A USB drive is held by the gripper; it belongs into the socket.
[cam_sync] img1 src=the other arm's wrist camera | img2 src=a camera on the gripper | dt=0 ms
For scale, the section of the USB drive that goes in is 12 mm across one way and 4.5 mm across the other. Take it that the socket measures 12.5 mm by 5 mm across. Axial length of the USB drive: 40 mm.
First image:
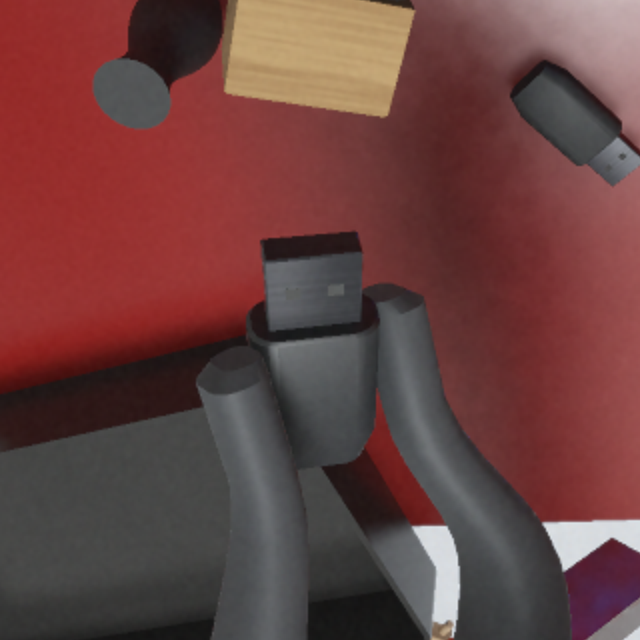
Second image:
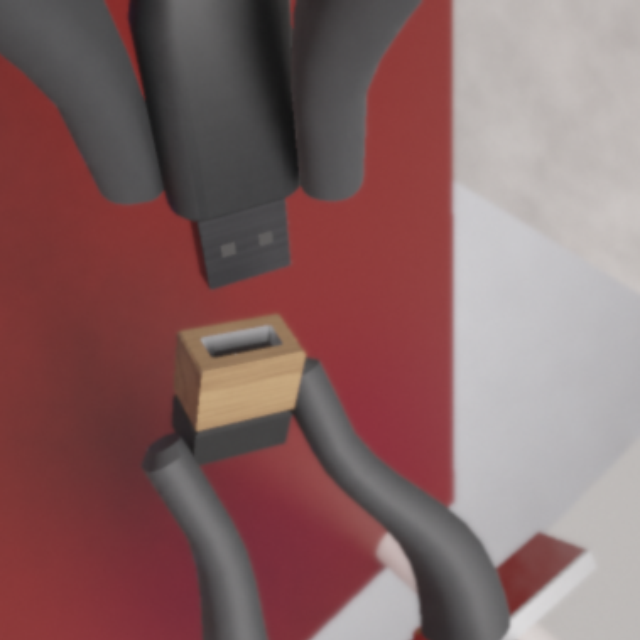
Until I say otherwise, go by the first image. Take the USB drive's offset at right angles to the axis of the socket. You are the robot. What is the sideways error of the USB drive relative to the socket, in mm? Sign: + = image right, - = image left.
+4.8 mm
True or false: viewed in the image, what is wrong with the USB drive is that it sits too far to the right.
True
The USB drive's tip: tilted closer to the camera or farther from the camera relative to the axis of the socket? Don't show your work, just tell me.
closer
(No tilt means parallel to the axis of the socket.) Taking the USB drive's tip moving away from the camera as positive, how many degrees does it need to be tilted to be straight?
7°
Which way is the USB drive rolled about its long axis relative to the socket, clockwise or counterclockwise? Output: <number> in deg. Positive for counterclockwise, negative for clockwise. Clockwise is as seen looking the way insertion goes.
-2
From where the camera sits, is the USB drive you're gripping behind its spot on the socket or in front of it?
In front
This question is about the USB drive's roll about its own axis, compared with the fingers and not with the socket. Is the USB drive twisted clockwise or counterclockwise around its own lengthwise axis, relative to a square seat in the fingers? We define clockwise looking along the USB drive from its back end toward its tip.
counterclockwise
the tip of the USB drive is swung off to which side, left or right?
left
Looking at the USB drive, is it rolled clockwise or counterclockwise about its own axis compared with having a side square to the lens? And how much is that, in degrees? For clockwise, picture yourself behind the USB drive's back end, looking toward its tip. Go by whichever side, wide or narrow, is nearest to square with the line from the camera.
clockwise, 6 degrees
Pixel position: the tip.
[311, 245]
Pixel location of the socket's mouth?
[303, 85]
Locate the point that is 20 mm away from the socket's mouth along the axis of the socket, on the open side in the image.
[274, 229]
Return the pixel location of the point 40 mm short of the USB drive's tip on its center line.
[316, 447]
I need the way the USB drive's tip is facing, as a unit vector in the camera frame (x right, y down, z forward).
[0.09, -0.72, -0.69]
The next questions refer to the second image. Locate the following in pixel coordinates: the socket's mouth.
[242, 341]
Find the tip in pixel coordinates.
[245, 269]
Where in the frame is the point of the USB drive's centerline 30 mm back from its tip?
[215, 48]
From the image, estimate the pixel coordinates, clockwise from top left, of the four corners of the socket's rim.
[199, 338], [271, 324], [283, 344], [211, 358]
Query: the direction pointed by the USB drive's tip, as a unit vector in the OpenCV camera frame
[0.02, 0.64, 0.77]
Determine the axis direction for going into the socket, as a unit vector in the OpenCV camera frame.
[-0.20, 0.65, 0.73]
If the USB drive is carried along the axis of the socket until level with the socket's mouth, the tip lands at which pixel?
[232, 366]
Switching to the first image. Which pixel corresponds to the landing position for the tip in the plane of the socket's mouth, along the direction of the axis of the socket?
[342, 111]
